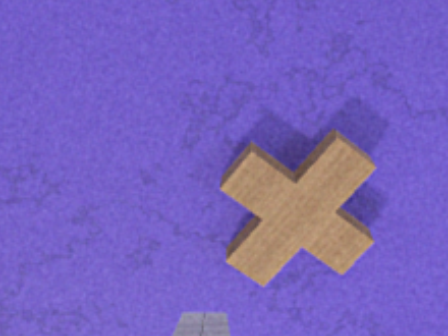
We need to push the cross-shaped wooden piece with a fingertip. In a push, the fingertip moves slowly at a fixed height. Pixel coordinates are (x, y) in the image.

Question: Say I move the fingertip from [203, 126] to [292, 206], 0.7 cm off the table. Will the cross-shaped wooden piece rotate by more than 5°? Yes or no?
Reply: No
